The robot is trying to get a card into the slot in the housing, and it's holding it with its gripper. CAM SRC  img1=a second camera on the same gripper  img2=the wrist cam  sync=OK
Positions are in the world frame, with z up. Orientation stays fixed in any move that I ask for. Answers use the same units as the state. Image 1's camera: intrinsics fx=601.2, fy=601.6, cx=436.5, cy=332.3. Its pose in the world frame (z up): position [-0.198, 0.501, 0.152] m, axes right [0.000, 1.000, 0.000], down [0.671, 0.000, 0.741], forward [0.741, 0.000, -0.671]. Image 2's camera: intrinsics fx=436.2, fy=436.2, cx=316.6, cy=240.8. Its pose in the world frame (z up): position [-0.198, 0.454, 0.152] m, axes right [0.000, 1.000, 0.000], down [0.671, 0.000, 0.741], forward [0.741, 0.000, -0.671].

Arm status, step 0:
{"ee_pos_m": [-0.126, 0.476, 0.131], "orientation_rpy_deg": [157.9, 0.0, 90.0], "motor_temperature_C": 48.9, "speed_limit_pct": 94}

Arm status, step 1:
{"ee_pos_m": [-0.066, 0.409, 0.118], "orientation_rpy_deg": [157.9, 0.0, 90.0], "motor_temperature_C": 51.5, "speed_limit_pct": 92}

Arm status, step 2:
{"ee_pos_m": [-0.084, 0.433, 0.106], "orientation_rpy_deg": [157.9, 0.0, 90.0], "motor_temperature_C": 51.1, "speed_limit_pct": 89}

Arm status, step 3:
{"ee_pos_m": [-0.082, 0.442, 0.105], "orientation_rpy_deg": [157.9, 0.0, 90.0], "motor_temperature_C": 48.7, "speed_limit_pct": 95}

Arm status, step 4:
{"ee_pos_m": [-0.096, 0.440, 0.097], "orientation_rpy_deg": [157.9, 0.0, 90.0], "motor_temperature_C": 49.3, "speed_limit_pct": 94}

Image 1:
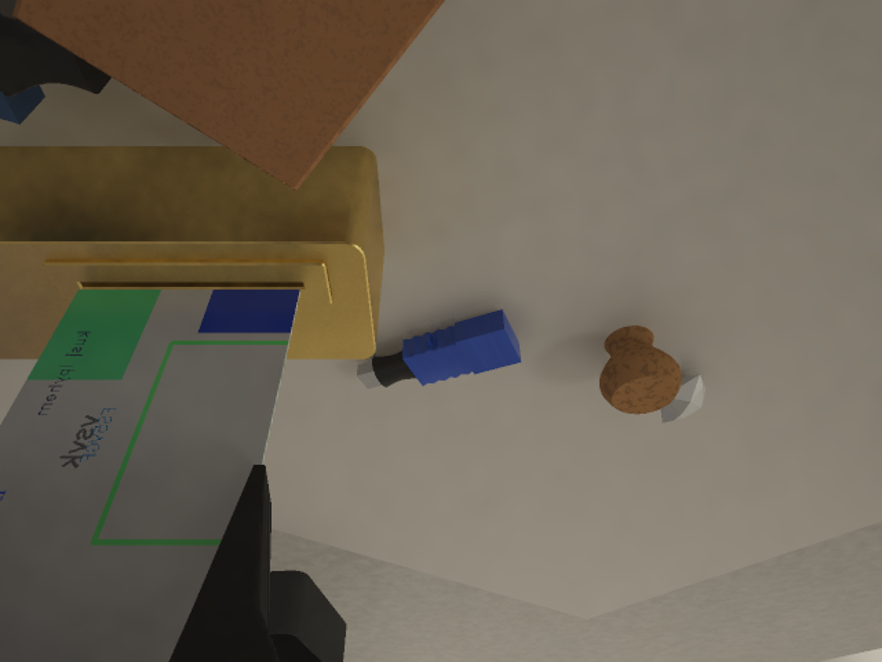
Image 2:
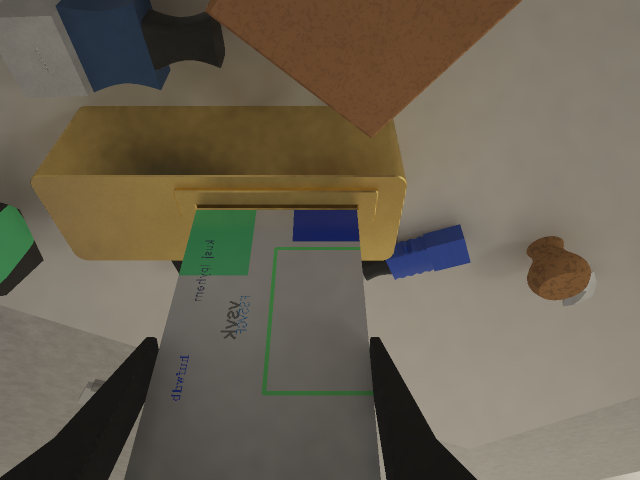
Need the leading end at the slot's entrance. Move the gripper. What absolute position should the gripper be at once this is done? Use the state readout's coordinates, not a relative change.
[-0.096, 0.440, 0.095]
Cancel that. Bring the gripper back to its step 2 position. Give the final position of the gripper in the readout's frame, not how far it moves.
[-0.084, 0.433, 0.106]
